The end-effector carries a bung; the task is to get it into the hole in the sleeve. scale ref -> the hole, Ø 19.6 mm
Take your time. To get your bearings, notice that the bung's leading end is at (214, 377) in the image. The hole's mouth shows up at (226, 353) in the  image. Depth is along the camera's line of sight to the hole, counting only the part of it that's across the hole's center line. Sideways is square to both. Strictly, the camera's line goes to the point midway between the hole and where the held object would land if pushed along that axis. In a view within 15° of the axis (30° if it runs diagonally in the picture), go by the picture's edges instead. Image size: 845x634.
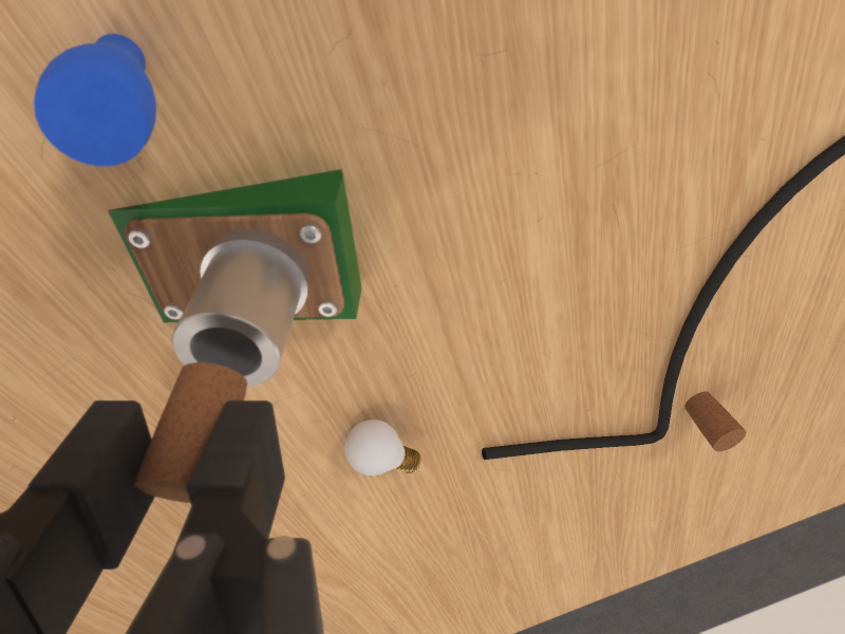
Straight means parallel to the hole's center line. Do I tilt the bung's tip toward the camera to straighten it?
No.
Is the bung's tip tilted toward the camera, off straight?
Yes.
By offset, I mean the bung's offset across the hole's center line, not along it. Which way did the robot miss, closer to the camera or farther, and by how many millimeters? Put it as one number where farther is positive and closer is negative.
-2.7 mm
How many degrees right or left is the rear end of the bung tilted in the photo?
5° right.
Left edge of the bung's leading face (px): (181, 369)
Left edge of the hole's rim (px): (190, 340)
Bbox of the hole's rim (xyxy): [189, 327, 261, 376]
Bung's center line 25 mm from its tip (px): (185, 473)
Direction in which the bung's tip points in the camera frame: [0.08, -0.84, 0.53]
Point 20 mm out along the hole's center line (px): (202, 410)
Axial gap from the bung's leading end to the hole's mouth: 11.1 mm
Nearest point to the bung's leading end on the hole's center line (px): (213, 384)
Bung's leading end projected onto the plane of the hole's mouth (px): (227, 346)
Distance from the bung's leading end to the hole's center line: 2.7 mm
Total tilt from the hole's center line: 16°
